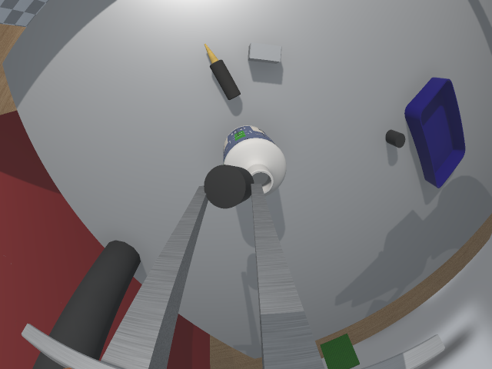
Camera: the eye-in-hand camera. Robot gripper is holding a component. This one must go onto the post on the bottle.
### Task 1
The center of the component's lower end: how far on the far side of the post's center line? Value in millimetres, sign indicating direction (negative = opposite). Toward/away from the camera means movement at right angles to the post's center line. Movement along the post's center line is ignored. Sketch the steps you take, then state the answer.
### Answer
Leading end at (236, 184), post at (260, 182)
Gap along the axis ≈ 7.9 mm
Pushed straight on, it lands at (236, 180)
Its miss has a component of 8.3 px toward the camera
Scale that way ≈ 1.15 px/mm
Offset = 8.3 / 1.15 = 7.2 mm
Answer: -7.2
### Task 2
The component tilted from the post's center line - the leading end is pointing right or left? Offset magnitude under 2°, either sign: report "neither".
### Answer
right
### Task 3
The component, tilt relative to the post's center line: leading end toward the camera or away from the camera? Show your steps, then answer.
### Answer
Leading end at (236, 184)
30 mm back along its center line: (224, 186)
If it were straight, that would be at (239, 205)
The difference has a component of 19.0 px toward the camera
At about 1.44 px/mm, that's 19.0 / 1.44 = 13.2 mm
Its tail end leans asin(13.2 / 30) = 26° that way, so its leading end points away from the camera
Answer: away
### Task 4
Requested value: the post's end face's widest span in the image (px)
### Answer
26 px
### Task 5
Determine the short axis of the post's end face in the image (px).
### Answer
24 px
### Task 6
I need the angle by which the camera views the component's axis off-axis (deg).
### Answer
15°
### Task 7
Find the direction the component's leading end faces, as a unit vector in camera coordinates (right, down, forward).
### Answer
[0.21, -0.04, 0.98]
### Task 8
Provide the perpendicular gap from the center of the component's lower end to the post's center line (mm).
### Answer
19.5 mm
